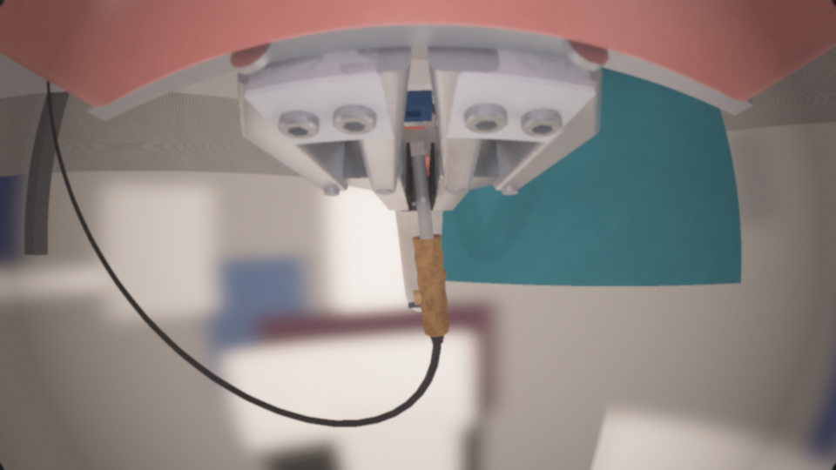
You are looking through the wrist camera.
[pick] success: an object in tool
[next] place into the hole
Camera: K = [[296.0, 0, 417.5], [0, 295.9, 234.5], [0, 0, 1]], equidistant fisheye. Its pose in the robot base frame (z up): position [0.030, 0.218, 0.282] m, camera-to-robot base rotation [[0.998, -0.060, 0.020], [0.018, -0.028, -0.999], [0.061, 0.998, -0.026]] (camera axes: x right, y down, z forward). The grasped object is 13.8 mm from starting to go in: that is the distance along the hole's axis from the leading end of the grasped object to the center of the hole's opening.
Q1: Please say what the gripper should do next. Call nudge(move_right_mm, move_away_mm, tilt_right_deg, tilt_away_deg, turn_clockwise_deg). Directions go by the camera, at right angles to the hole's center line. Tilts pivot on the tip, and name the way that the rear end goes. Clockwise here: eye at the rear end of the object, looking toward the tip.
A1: nudge(-0.8, 0.6, -4, -9, 0)

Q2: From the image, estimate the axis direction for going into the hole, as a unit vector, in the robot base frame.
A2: [0.02, -0.01, -1.00]

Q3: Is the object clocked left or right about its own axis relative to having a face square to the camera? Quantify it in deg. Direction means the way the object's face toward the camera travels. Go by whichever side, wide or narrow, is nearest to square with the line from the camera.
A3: Can't tell exactly from this view: probably between 10° left and 23° right. I'd look again from closer, or from another side.

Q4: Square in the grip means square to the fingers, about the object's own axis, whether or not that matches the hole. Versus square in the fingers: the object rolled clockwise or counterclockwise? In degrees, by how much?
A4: Hard to tell from this view: somewhere between 23° clockwise and 10° counterclockwise. A closer look or another angle would help.

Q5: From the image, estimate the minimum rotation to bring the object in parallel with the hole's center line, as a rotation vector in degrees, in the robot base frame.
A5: [-8, -4, 0]

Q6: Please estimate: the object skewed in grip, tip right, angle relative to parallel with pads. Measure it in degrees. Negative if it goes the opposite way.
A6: -6

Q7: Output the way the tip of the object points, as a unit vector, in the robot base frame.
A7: [-0.05, 0.14, -0.99]

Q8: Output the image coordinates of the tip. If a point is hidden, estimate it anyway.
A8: x=416, y=143

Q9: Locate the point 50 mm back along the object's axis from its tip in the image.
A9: x=429, y=262

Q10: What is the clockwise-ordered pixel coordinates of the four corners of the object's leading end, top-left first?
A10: x=408, y=142, x=423, y=141, x=423, y=143, x=409, y=145

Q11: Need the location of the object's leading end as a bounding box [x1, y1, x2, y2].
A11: [408, 141, 423, 145]

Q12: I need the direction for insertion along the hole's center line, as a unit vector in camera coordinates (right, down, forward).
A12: [-0.04, -1.00, 0.03]

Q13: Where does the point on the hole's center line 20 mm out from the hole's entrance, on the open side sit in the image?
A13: x=414, y=158

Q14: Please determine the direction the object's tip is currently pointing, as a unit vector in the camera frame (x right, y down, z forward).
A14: [-0.11, -0.99, -0.12]

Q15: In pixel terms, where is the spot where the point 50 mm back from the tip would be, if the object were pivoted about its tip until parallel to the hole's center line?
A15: x=420, y=265

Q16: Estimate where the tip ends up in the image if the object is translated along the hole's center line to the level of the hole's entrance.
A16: x=415, y=113
